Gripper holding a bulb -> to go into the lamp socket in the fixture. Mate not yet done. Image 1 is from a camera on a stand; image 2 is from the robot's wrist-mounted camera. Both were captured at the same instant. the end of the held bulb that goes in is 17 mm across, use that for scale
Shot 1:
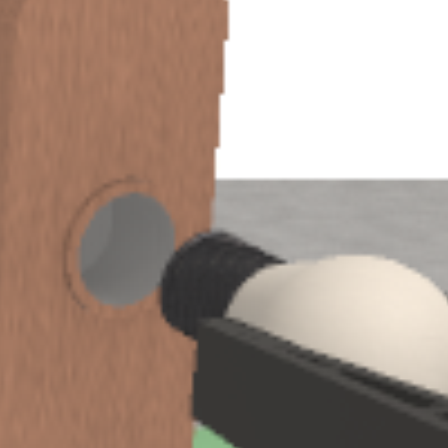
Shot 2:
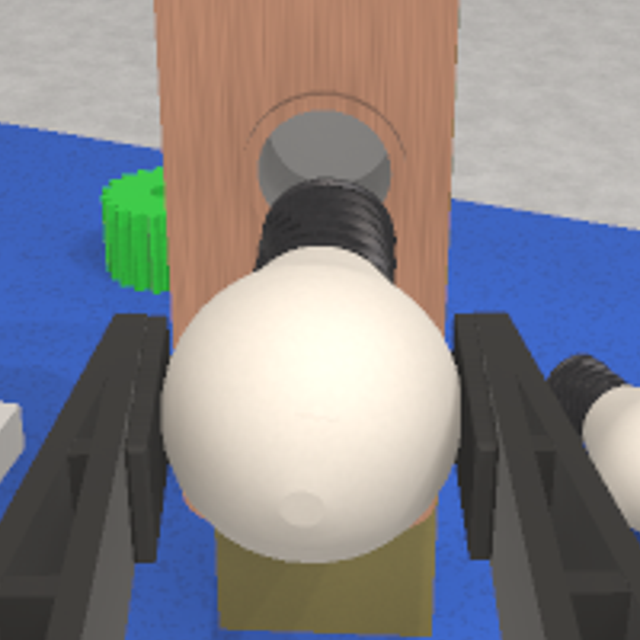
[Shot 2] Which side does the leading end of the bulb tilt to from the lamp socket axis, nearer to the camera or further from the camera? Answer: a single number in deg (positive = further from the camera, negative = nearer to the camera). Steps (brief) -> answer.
If it were straight, the bulb would be seen about 25° from end-on
It's seen about 31° from end-on
Its tail end leans 31 - 25 = 6° further from the camera, so its leading end points nearer to the camera
So: -6
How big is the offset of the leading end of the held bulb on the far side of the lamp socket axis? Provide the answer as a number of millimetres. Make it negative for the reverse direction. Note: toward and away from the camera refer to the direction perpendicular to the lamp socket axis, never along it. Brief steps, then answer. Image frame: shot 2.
Shot 2: leading end at (328, 234), lamp socket at (324, 173)
Shot 1: leading end at (202, 281), lamp socket at (127, 250)
Let g be the gap along the axis, d the offset away from shot 2's camera, and s the offset to the right in shot 2
s ≈ 1.6 mm
In shot 2 it looks 7.3 mm out along the axis: 0.4 g + 0.92 d - 0.01 s = 7.3
In shot 1 it looks 12.1 mm out along the axis: 0.61 g + 0.22 d + 0.76 s = 12.1
Solving: g = 17.8 mm, d = 0.2 mm
So: 0.2
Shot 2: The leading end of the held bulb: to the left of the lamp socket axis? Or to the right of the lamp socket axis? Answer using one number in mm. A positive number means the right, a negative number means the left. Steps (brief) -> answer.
Leading end at (328, 234), lamp socket at (324, 173)
Gap along the axis ≈ 17.5 mm
Pushed straight in, it lands at (336, 178)
Its miss has a component of 12.3 px to the right
Scale that way ≈ 7.48 px/mm
Offset = 12.3 / 7.48 = 1.6 mm
So: 1.6
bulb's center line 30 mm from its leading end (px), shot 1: (326, 351)
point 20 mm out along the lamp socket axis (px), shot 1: (203, 281)
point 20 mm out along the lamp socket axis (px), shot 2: (315, 237)
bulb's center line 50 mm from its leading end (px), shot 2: (303, 495)
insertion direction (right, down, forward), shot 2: [0.06, -0.49, 0.87]
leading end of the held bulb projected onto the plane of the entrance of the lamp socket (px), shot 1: (135, 253)
